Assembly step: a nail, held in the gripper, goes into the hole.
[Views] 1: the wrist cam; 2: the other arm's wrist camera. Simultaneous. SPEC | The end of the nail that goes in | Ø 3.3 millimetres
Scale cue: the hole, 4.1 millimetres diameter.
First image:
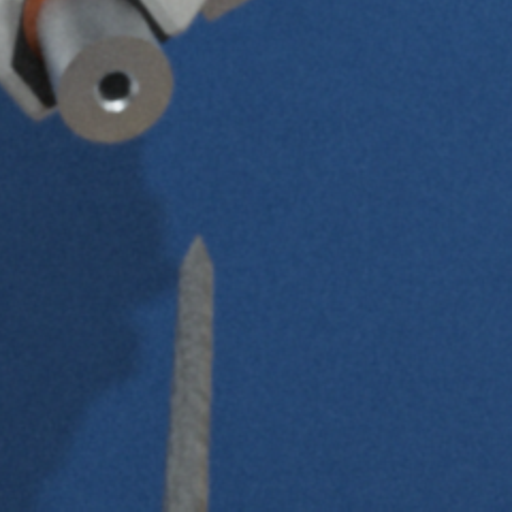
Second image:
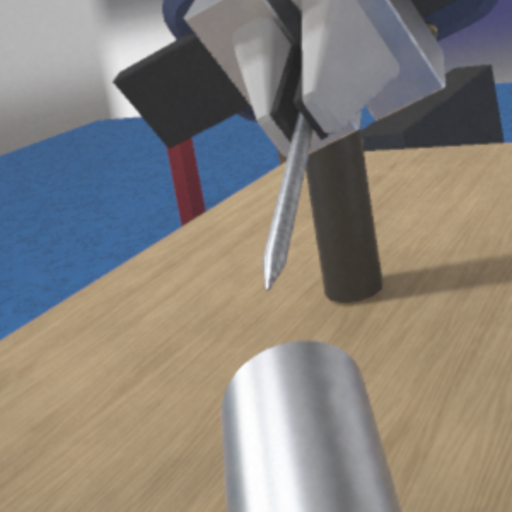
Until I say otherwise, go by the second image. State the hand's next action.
Swing the nail's rear end 16.1° left and 6.6° to the far side, pivoting on its tip. Move the nail 0.9 mm right and 5.5 mm to the near side. Then guide it straight in.
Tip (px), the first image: x=198, y=237
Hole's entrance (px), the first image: x=116, y=89
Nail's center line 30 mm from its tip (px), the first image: x=185, y=507
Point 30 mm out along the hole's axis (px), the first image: x=176, y=230
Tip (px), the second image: x=267, y=289
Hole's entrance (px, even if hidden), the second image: x=294, y=401
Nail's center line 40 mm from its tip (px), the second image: x=305, y=121
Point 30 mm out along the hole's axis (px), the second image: x=266, y=233
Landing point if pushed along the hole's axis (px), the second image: x=292, y=446
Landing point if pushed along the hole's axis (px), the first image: x=143, y=118
